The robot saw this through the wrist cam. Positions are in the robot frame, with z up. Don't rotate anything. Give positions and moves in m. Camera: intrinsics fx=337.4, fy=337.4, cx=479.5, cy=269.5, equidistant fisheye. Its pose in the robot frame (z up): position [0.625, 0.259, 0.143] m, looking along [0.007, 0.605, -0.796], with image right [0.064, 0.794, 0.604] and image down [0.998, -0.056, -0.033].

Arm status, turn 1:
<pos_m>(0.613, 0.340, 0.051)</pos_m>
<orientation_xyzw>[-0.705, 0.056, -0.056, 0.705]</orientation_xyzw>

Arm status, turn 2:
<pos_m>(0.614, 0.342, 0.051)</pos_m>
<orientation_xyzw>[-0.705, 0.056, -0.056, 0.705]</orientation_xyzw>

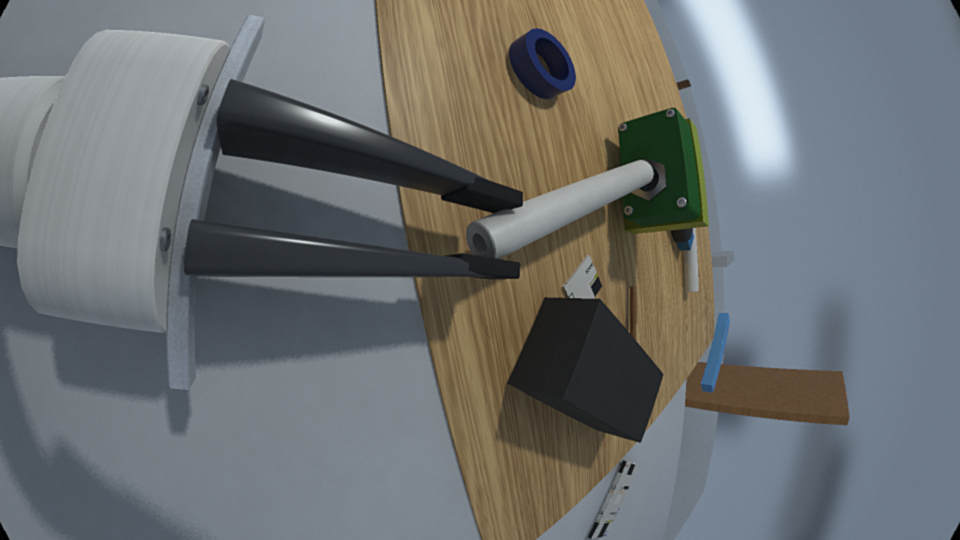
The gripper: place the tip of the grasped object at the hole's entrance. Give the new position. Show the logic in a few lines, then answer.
Now at (0.614, 0.342, 0.051)
Move by (0.004, 0.005, 0.001)
x: 0.614 + 0.004 = 0.618
y: 0.342 + 0.005 = 0.347
z: 0.051 + 0.001 = 0.052
Answer: (0.618, 0.347, 0.052)
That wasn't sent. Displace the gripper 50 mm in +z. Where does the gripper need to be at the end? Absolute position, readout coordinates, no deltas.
(0.614, 0.342, 0.101)
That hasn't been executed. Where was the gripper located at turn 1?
(0.613, 0.340, 0.051)
